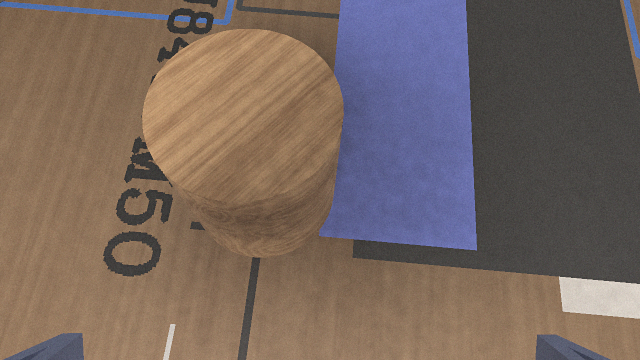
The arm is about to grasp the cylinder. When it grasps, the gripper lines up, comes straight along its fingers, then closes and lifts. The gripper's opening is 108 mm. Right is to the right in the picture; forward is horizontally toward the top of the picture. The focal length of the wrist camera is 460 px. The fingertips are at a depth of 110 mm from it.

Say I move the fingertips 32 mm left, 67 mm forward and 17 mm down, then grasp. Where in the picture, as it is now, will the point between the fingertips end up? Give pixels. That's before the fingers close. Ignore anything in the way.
[215, 136]

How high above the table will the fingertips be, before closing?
58 mm

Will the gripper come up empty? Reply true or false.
false
